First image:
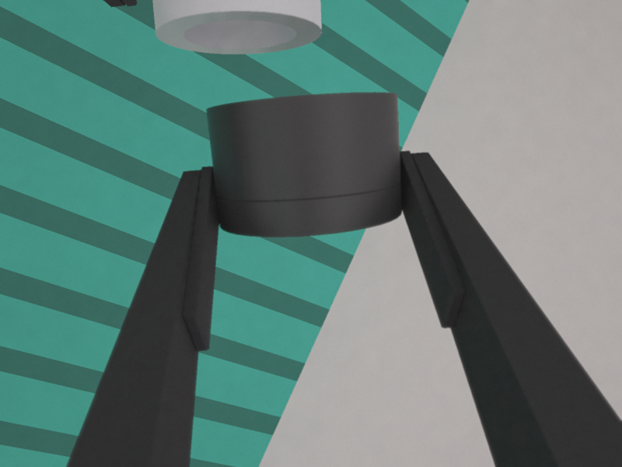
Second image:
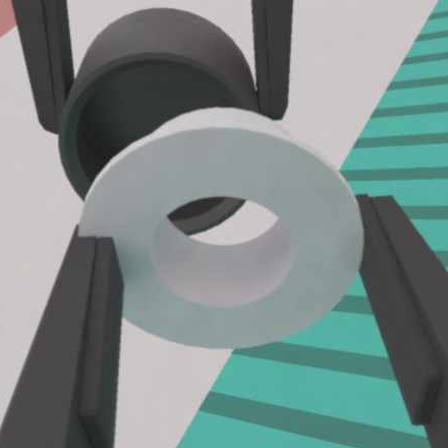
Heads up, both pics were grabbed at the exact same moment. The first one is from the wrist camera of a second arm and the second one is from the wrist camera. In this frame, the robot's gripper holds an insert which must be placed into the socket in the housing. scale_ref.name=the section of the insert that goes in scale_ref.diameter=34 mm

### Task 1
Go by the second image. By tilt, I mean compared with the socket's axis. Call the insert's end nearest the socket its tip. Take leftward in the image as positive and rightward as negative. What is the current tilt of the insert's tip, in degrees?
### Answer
-2°
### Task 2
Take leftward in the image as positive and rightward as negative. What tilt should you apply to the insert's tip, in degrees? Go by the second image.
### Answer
2°
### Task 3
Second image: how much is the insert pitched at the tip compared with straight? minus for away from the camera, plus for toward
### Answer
+2°
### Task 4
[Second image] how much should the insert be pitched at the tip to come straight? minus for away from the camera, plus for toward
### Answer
-2°
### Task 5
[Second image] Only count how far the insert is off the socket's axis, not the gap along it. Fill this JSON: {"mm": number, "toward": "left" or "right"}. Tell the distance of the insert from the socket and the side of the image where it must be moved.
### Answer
{"mm": 12, "toward": "left"}
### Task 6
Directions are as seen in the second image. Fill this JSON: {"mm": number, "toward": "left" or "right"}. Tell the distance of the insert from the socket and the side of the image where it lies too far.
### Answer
{"mm": 12, "toward": "right"}
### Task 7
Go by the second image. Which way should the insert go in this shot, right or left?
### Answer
It should go left.
